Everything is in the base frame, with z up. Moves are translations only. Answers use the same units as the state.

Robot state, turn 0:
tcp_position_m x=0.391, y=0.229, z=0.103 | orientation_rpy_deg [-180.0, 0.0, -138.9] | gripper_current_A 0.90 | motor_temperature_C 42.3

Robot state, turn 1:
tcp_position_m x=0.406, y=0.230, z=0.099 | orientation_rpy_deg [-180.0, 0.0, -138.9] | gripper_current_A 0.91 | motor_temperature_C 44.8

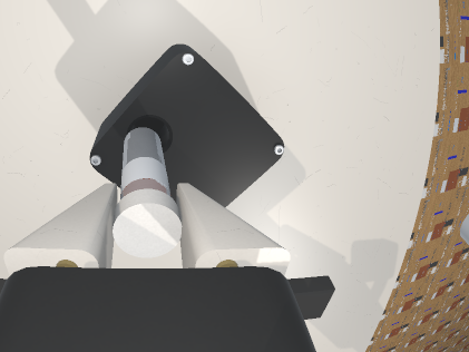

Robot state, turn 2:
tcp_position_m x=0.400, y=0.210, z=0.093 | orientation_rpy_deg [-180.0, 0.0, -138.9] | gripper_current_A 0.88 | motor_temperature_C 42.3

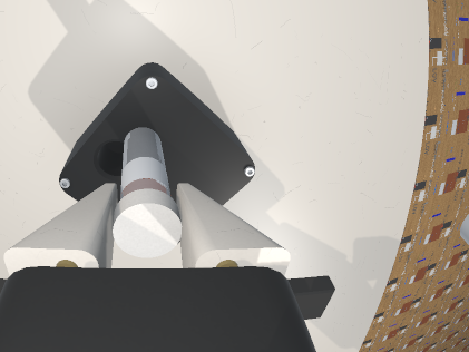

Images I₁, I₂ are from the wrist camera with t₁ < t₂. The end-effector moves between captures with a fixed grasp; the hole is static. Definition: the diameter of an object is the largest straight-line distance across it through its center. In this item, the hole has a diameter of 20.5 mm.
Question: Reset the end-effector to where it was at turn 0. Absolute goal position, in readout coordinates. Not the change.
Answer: x=0.391, y=0.229, z=0.103
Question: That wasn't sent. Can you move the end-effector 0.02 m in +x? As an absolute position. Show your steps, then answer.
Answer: Now at x=0.400, y=0.210, z=0.093
Move by x=0.020, y=0.000, z=0.000
x: 0.400 + 0.020 = 0.420
y: 0.210 + 0.000 = 0.210
z: 0.093 + 0.000 = 0.093
Final answer: x=0.420, y=0.210, z=0.093
